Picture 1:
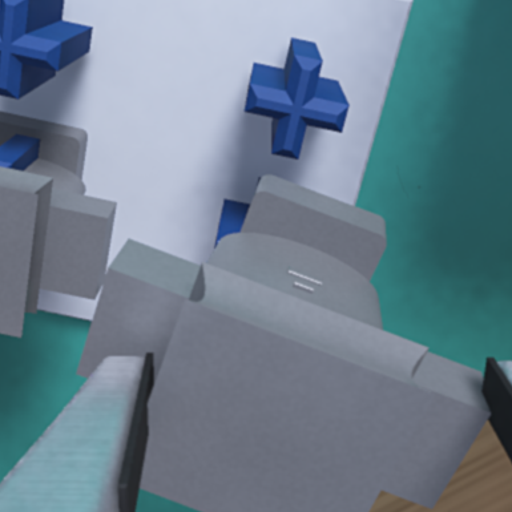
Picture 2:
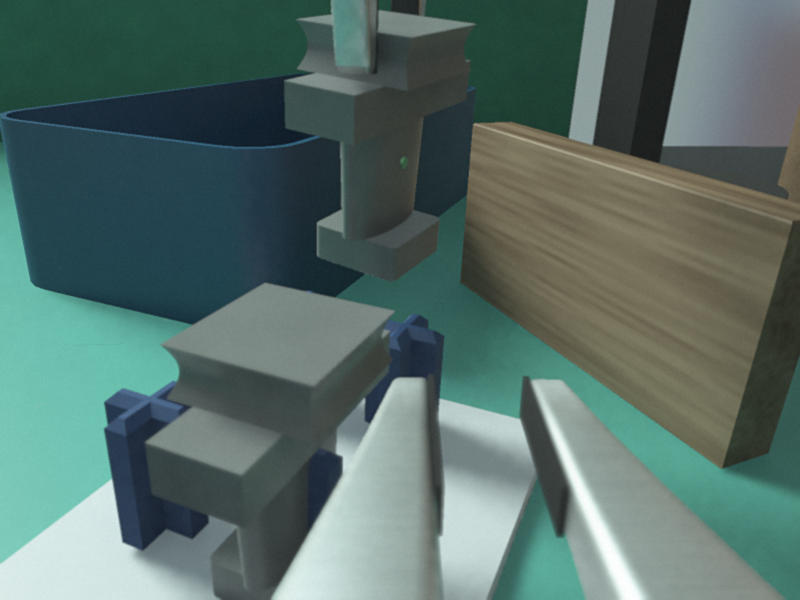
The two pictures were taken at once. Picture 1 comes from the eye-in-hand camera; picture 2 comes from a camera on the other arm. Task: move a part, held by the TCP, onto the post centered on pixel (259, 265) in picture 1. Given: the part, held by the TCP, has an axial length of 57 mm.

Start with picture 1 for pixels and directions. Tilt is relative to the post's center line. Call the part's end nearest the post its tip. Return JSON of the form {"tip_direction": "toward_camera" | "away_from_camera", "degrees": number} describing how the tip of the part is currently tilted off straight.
{"tip_direction": "toward_camera", "degrees": 2}
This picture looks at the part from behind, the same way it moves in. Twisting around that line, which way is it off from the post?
Clockwise.
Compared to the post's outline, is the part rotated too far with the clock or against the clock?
with
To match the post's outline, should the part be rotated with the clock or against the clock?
against
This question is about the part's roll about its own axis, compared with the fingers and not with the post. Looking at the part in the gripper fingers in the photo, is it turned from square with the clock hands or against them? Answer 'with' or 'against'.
with
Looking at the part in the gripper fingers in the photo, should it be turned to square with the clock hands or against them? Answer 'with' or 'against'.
against
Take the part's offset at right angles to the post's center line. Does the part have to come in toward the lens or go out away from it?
out
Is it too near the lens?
Yes
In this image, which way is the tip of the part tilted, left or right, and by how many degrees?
Right, 6 degrees
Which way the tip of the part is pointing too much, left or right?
It points too much to the right.
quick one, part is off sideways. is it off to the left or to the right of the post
to the right
